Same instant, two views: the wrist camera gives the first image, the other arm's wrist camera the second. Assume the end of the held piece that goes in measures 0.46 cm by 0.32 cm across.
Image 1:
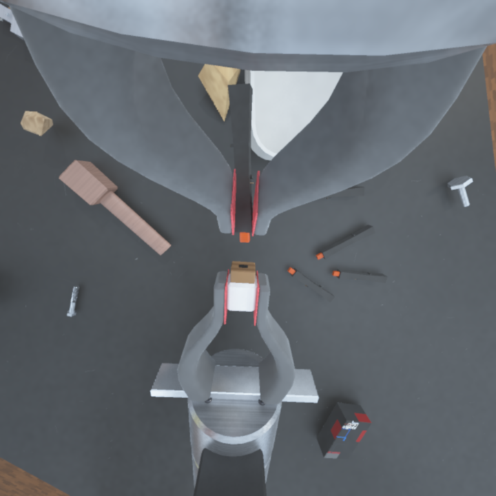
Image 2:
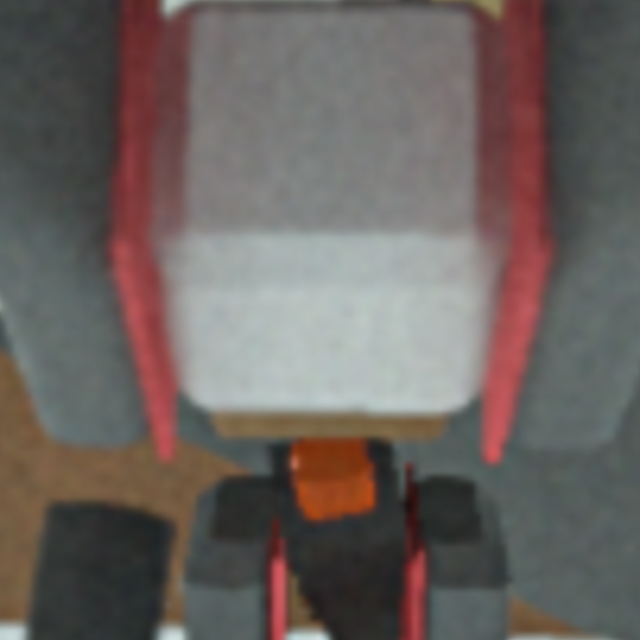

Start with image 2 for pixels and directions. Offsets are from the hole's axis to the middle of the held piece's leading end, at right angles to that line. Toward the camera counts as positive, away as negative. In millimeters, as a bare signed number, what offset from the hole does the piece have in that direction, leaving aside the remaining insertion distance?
1
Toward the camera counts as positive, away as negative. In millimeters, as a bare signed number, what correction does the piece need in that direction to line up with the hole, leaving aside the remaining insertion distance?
-1
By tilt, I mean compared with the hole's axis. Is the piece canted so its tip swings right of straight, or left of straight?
Left
